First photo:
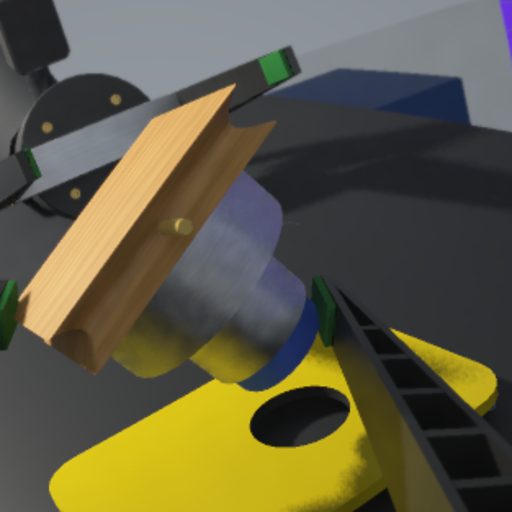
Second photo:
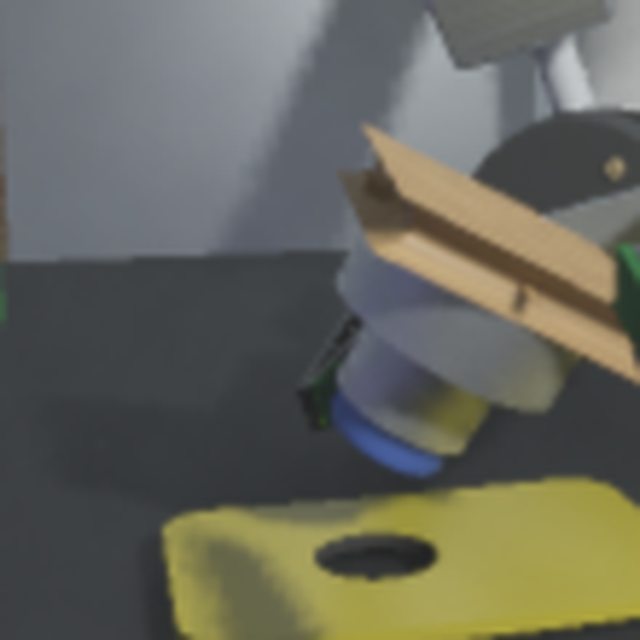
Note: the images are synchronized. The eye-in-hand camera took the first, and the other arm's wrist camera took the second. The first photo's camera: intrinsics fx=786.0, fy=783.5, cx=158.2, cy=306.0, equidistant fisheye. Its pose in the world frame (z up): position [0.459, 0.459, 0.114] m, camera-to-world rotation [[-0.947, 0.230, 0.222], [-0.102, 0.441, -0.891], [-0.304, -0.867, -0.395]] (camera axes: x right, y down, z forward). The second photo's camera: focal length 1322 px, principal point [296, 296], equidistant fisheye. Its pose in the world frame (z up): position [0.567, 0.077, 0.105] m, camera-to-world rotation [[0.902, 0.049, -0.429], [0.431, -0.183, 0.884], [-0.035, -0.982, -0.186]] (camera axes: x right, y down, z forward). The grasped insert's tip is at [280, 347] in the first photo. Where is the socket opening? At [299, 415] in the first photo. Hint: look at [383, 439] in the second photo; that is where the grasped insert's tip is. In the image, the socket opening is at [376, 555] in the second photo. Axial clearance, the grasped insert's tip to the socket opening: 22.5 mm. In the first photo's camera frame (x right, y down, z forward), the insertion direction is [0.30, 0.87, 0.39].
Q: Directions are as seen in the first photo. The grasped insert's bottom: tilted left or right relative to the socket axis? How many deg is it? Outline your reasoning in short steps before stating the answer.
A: Bottom at [280, 347]
30 mm back along its center line: [180, 266]
If it were straight, that would be at [245, 224]
The difference has a component of 74.5 px left
At about 4.82 px/mm, that's 74.5 / 4.82 = 15.5 mm
Its rear end leans asin(15.5 / 30) = 31° that way, so its bottom points right
Final answer: right, 31°
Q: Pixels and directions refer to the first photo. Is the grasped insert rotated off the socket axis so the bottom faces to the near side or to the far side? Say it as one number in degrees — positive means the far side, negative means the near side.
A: 4
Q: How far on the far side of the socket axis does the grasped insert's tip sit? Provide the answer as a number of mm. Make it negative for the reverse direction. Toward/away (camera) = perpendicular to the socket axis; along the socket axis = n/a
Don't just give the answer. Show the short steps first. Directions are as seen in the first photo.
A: The first photo: bottom at [280, 347], socket at [299, 415]
The second photo: bottom at [383, 439], socket at [376, 555]
Let g be the gap along the axis, d the offset away from the first photo's camera, and s the offset to the right in the first photo
s ≈ -0.1 mm
In the first photo it looks 15.7 mm out along the axis: 0.83 g + 0.56 d = 15.7
In the second photo it looks 22.7 mm out along the axis: 0.93 g - 0.36 d + 0.11 s = 22.7
Solving: g = 22.4 mm, d = -5.2 mm
Final answer: -5.2
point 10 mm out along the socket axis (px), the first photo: [290, 381]
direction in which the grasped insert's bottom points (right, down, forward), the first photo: [0.75, 0.58, 0.32]
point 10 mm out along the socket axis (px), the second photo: [375, 507]
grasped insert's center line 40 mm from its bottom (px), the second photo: [488, 266]
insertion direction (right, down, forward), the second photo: [0.04, 0.98, 0.19]
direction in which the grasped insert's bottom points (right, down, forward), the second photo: [-0.47, 0.83, 0.29]
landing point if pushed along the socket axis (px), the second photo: [384, 546]
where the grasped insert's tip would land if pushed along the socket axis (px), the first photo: [302, 427]
